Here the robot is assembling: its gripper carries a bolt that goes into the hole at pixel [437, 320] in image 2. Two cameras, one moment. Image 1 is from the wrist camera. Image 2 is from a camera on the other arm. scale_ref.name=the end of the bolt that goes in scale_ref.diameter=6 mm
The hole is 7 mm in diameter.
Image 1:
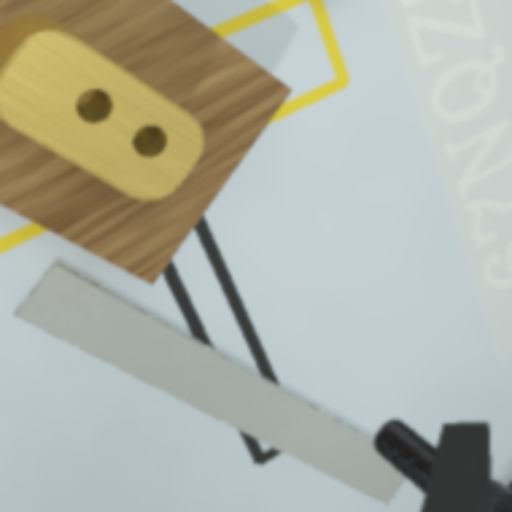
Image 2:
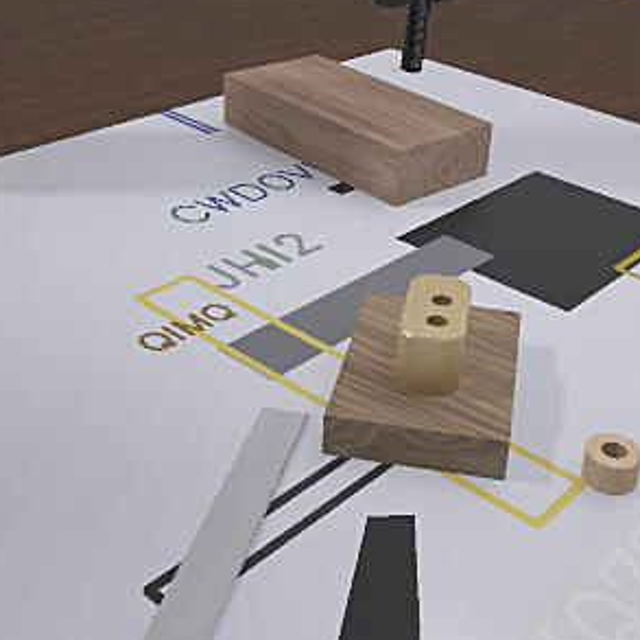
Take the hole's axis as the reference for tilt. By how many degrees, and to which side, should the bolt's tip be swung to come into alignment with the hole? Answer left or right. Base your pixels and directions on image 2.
4 degrees, right
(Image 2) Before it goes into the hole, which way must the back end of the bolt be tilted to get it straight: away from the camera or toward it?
The back end must be tilted 3° away from the camera.
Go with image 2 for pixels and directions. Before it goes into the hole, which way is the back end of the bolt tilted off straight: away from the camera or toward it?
The back end is tilted 3° toward the camera.
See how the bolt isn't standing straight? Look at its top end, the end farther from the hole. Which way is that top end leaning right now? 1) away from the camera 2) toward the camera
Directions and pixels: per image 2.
2
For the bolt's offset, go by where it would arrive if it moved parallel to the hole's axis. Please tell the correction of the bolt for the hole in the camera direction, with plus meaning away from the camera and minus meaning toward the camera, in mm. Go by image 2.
+21.5 mm
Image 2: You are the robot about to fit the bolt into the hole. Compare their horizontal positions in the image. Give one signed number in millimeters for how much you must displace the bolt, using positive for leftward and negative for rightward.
-13.6 mm
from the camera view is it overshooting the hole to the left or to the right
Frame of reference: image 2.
to the left
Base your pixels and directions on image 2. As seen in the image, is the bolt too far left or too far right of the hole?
Too far left
